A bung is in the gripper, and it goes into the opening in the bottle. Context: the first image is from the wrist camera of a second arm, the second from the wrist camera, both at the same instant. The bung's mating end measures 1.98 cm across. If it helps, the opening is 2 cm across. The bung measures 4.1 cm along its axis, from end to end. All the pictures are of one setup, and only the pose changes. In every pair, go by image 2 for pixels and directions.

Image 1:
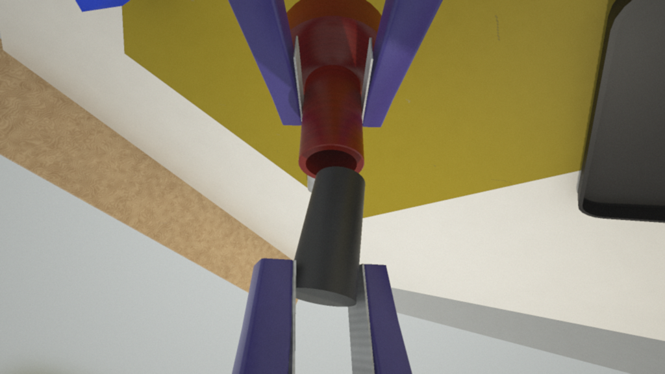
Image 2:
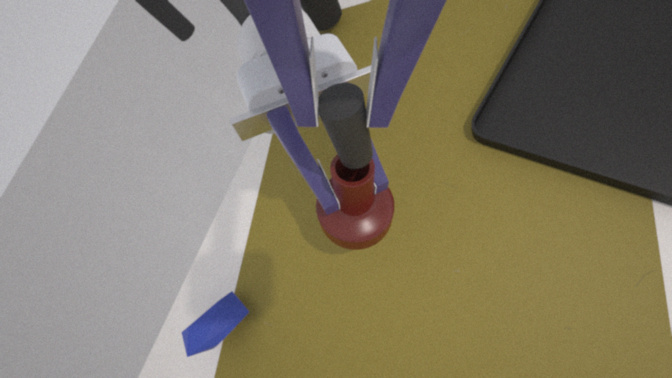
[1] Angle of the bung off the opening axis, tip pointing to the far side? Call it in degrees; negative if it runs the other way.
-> 0
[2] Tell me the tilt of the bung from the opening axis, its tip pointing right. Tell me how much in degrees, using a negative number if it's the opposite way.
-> 9
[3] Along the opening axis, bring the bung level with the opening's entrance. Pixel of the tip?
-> [356, 162]
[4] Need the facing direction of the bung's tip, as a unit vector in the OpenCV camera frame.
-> [0.23, 0.45, 0.86]
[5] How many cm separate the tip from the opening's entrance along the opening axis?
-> 0.8 cm

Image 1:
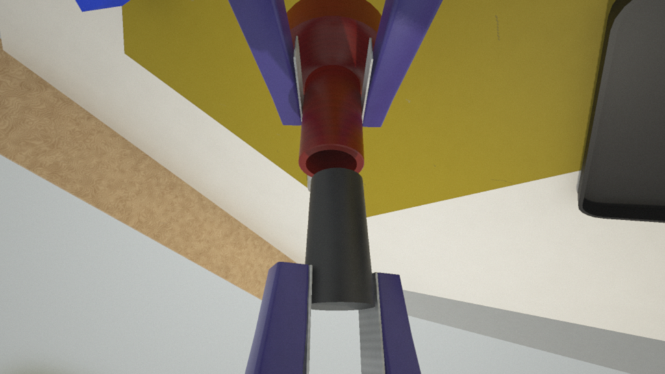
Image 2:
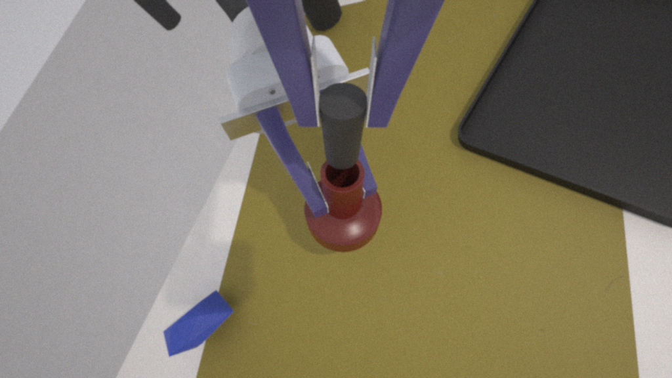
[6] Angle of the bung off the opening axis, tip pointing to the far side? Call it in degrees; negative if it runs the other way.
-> 0
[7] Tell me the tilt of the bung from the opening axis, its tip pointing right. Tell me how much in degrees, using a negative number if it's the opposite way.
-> -1
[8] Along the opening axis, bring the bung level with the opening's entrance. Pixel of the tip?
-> [342, 164]
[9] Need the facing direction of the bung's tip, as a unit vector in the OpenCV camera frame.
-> [0.01, 0.45, 0.89]
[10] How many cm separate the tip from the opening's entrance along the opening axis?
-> 1.0 cm

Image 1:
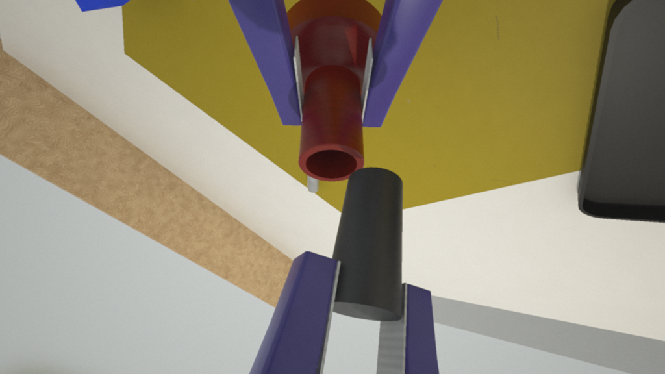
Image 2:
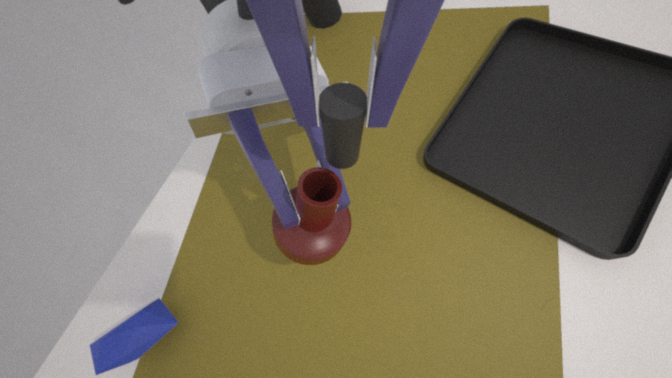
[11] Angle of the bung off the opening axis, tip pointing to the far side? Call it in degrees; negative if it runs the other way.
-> 3
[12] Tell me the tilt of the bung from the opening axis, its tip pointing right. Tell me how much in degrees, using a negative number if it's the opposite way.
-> 9
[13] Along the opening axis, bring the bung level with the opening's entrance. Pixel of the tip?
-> [338, 166]
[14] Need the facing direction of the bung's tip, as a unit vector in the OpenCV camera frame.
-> [0.01, 0.45, 0.89]
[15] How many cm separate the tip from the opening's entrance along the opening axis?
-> 1.3 cm

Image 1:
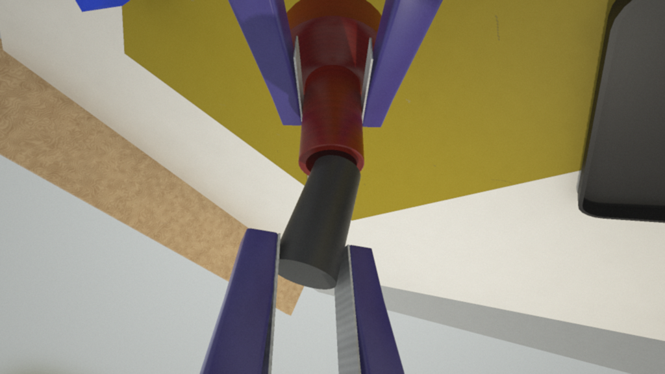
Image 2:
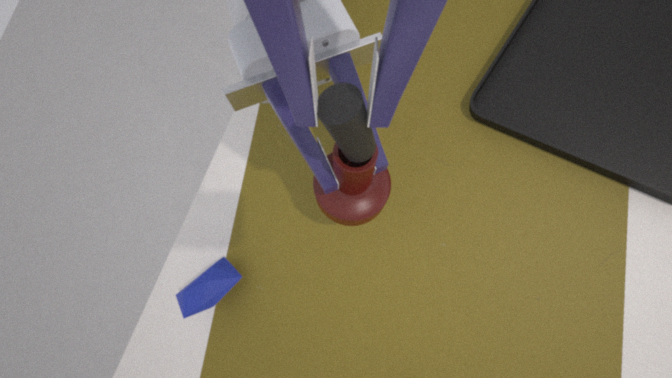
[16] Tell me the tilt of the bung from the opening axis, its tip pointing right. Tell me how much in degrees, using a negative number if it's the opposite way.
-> 16
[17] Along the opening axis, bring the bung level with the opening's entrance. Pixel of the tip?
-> [359, 149]
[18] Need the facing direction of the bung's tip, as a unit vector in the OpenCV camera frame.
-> [0.29, 0.32, 0.90]
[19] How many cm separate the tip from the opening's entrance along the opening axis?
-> 0.3 cm

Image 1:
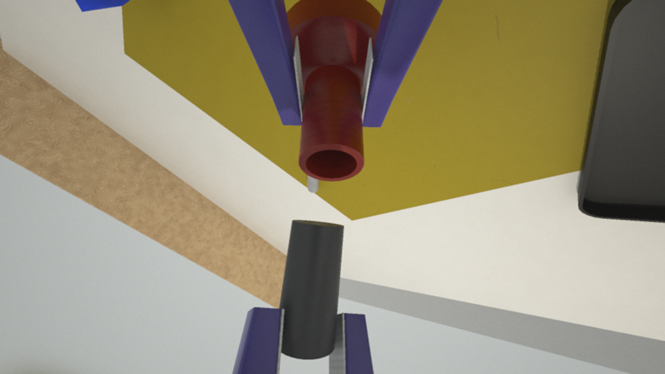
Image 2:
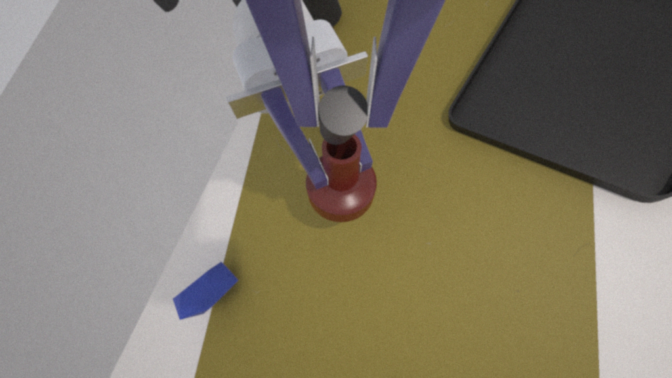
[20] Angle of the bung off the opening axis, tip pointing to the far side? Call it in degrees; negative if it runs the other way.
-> 26
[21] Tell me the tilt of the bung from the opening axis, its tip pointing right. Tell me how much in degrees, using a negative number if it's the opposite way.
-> -5
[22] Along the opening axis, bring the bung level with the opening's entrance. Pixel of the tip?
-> [336, 150]
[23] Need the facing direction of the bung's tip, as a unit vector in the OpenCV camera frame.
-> [-0.08, -0.03, 1.00]
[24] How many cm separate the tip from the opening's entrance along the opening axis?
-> 2.4 cm

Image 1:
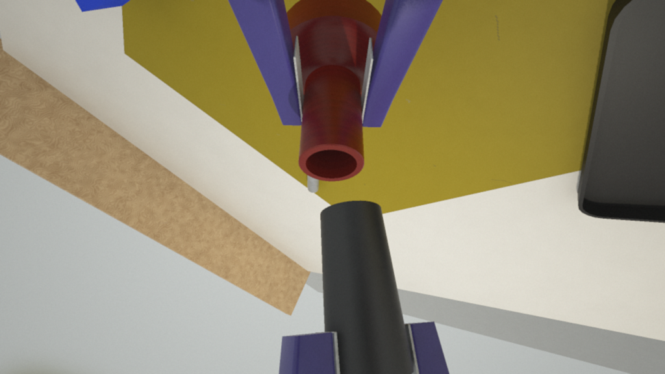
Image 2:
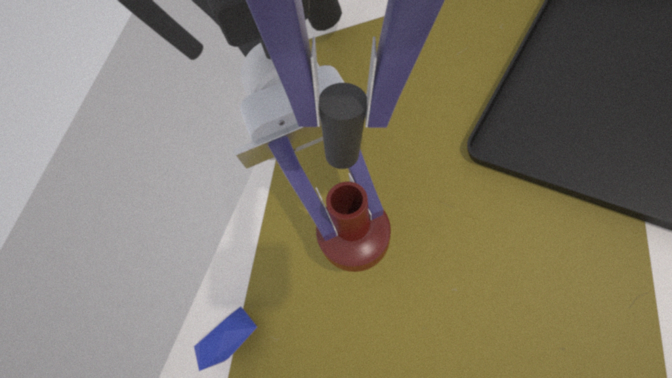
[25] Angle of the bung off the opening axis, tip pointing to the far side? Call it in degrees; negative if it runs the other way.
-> 2
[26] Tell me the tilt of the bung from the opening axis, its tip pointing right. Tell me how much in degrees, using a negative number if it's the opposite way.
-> -6
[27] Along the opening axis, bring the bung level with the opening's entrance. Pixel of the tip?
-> [346, 178]
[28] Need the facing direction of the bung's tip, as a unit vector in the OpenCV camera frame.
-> [0.01, 0.45, 0.89]
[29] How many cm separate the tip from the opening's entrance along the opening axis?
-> 2.6 cm
